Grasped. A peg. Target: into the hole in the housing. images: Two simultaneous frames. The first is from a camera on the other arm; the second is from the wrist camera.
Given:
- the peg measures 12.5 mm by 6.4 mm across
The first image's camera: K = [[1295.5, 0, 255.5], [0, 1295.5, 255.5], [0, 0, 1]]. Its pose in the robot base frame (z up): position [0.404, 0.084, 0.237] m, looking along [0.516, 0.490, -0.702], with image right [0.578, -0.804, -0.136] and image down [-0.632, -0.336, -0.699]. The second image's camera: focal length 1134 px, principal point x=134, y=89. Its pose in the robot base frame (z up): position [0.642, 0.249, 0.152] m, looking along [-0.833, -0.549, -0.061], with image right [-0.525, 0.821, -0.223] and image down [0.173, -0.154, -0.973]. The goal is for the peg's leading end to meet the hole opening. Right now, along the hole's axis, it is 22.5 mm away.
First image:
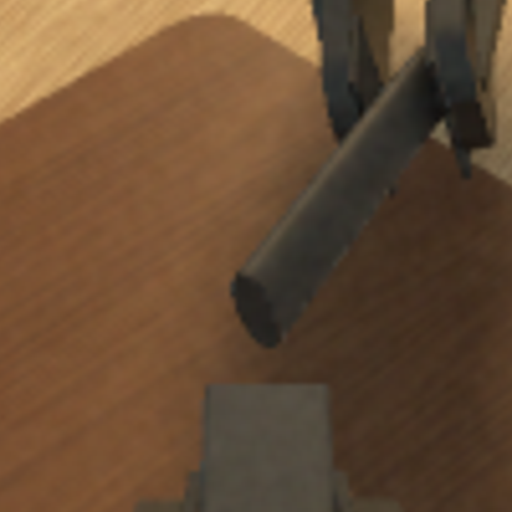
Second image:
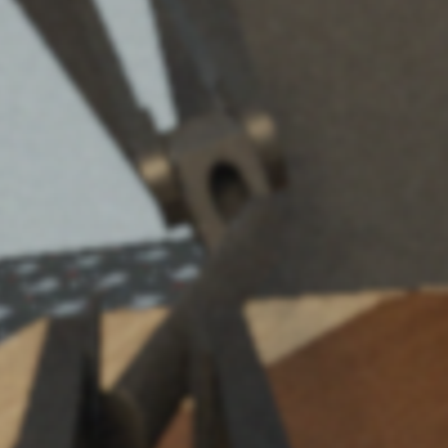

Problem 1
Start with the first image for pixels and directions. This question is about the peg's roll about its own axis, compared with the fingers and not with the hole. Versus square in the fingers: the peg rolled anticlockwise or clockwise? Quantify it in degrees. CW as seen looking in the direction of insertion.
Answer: 1° anticlockwise

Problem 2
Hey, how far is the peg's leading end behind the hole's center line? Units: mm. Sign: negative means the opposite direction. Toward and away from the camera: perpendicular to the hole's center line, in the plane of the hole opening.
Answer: 1.0

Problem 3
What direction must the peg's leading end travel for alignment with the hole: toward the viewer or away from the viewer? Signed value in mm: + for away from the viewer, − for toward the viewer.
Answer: -1.0

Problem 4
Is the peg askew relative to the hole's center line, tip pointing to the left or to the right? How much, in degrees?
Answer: 28° left

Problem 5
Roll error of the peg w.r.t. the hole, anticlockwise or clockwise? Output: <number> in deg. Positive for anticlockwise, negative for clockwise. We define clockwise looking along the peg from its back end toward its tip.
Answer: -20

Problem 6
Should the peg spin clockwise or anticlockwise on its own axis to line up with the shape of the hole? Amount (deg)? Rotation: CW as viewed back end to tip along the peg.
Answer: 20° anticlockwise
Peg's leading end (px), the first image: x=254, y=313
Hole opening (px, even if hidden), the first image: x=266, y=440
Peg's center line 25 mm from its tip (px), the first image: x=336, y=205
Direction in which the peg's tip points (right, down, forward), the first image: [-0.46, 0.58, -0.67]
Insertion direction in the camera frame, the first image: [0.00, 0.65, -0.76]
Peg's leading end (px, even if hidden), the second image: x=264, y=228
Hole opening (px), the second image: x=230, y=195
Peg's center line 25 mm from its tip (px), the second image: x=217, y=297
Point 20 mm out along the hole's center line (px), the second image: x=251, y=222
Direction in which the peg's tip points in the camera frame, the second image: [0.36, -0.27, 0.89]
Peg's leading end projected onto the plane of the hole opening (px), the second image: x=239, y=197
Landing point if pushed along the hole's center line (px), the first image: x=254, y=446
